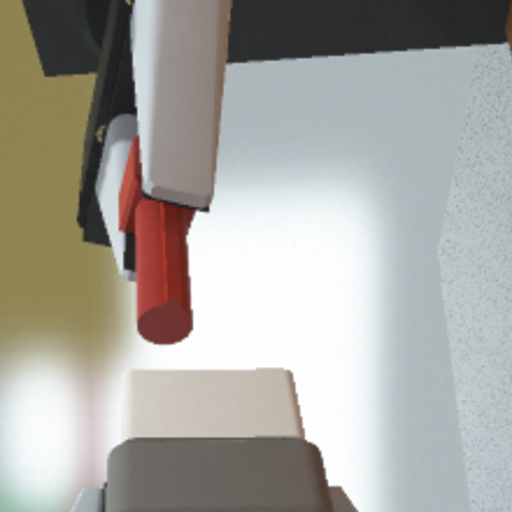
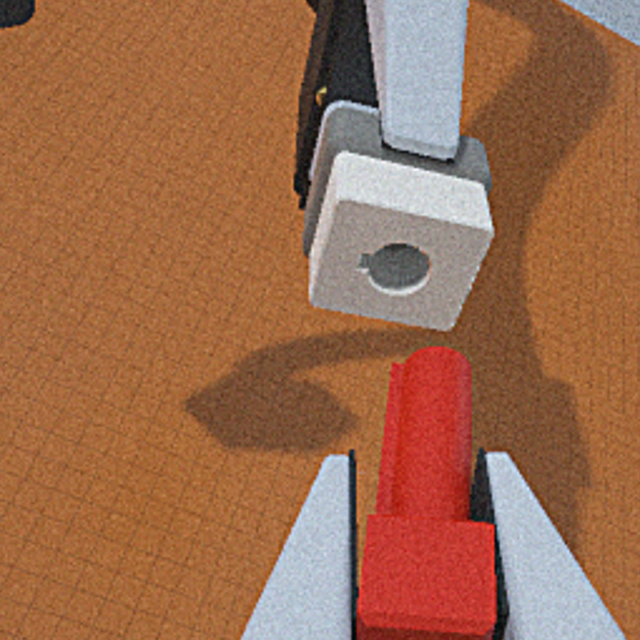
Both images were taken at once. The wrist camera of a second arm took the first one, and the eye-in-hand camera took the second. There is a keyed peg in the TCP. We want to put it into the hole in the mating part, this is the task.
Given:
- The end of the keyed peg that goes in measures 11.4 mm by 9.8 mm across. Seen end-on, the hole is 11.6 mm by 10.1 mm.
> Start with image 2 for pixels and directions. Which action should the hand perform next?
Swing the keyed peg's tail end 7 degrees right and 3 degrees to the far side, pivoting on its tip. Twist it 14 degrees clockwise, as seen from its tail end. Shift the keyed peg 4.4 mm left and 3.7 mm to the far side. Then push it straight in.
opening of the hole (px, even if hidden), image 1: (204,434)
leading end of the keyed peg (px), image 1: (165,326)
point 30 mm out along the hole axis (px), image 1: (194,307)
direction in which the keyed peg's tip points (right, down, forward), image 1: [0.05, 0.81, -0.58]
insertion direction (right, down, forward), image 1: [0.04, 0.73, -0.68]
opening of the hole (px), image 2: (398,269)
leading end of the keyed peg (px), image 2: (437,372)
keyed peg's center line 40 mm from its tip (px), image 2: (423,625)
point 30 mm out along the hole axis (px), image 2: (409,402)
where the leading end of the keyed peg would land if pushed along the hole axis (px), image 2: (423,249)
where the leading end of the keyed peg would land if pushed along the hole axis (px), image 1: (169,447)
